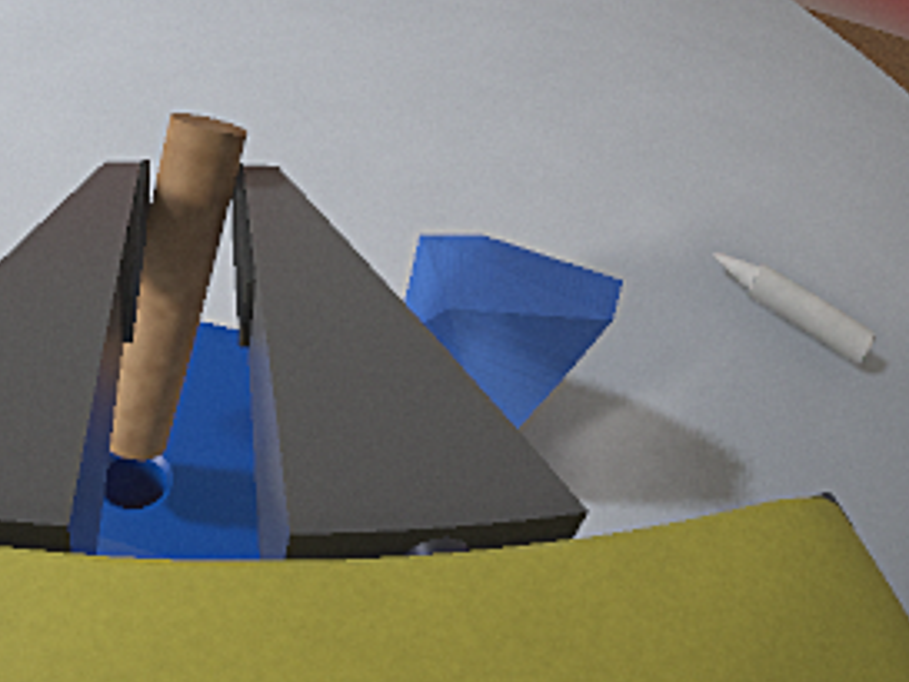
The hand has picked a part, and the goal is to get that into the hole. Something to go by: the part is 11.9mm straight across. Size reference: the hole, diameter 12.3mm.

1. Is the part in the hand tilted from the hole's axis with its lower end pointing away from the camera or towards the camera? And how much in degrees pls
towards, 17.0 degrees
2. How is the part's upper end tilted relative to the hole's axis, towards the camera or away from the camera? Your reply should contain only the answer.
away
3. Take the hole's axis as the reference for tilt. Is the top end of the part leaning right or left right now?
Right
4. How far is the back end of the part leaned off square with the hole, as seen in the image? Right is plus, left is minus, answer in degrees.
13.4°
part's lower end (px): [133, 439]
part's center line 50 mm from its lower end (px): [198, 167]
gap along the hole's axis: 0.98 cm
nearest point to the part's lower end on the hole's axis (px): [132, 446]
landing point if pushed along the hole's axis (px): [134, 471]
